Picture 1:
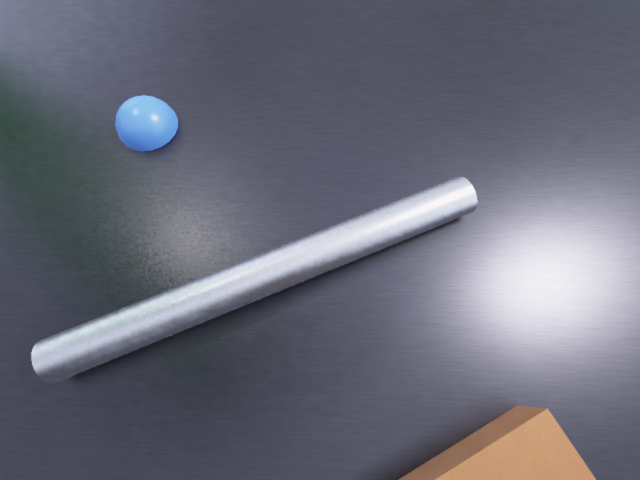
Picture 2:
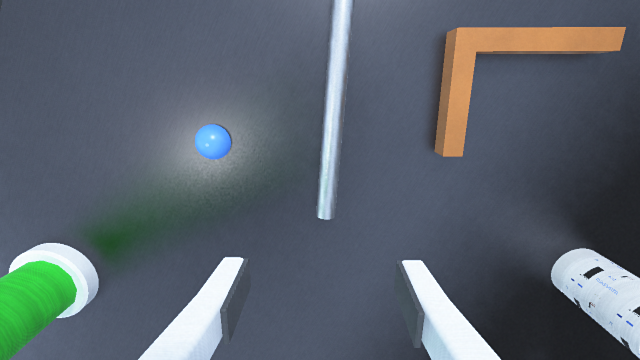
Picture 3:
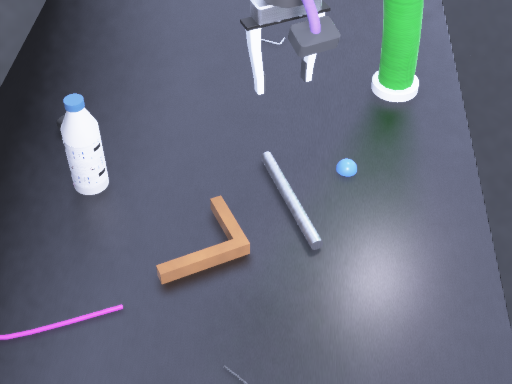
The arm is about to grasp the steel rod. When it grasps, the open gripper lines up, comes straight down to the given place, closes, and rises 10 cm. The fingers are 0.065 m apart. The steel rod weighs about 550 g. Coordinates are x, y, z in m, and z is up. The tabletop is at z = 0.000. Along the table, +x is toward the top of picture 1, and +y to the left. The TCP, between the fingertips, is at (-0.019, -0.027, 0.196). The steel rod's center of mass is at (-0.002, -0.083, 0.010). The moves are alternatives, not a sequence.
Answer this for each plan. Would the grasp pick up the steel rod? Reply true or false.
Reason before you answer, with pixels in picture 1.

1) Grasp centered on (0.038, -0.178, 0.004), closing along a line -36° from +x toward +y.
Open fingertips: (421, 248) and (479, 162)
Their height above the table: 0.004 m
Way in: clear.
The fingers overlap it by 0.016 m from their tips.
They meet a corner or a slope.
That's too steep for friction to hold.
Answer: false

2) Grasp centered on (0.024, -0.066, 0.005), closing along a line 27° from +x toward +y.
Open fingertips: (224, 180) and (270, 279)
Their height above the table: 0.005 m
Way in: a finger hits the steel rod at (280, 266).
Answer: false

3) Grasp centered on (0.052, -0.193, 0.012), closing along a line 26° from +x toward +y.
Open fingertips: (447, 130) and (519, 222)
Their height above the table: 0.012 m
Way in: clear.
Between the pads: nothing. They close 0.006 m to the side of it.
Answer: false

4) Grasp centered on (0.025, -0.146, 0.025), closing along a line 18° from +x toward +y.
Open fingertips: (376, 155) and (430, 270)
Their height above the table: 0.025 m
Way in: clear.
Between the pads: nothing. They close 0.004 m short of it.
Answer: false

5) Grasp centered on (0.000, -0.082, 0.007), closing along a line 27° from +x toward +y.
Open fingertips: (247, 218) and (300, 328)
Their height above the table: 0.007 m
Way in: clear.
The fingers overlap it by 0.013 m from their tips.
Width at the pads: 0.021 m
Once gripped, the pads press on it head-on.
Weight: about 550 g
Center of mass: (273, 271), 0.000 m horizontally from the middle of where it's gripped
The pads can hold that.
Answer: true
